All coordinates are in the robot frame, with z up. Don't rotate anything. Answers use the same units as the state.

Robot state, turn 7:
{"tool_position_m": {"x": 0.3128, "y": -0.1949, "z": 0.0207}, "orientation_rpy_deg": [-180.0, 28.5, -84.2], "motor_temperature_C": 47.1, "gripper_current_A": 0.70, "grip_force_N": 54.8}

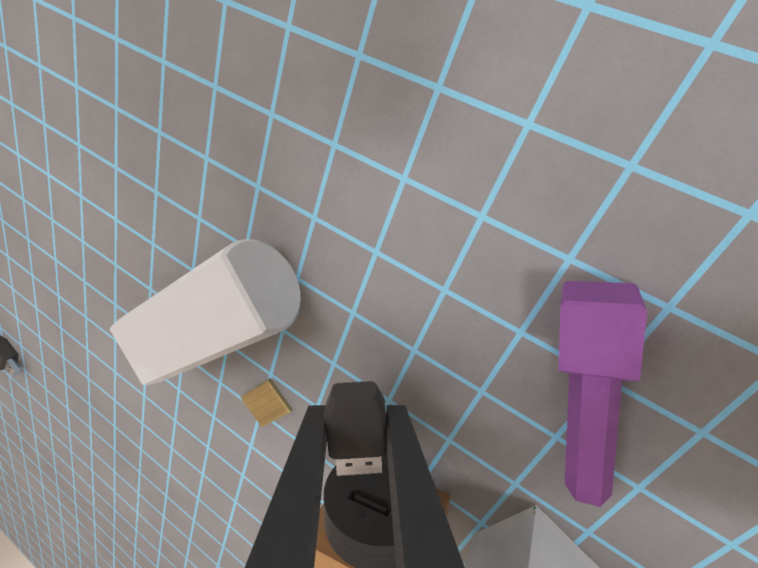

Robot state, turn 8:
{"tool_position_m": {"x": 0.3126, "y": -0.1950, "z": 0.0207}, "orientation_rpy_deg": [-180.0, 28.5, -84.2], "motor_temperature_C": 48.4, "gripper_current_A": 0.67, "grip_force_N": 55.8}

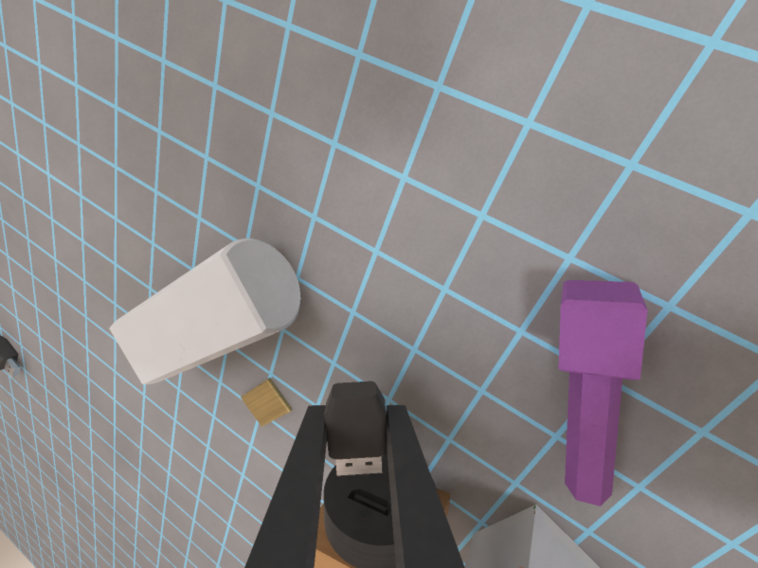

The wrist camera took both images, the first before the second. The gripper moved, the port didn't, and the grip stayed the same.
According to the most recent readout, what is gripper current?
0.67 A
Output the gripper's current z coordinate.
0.0207
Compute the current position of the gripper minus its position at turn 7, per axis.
{"x": -0.0002, "y": -0.0001, "z": 0.0000}
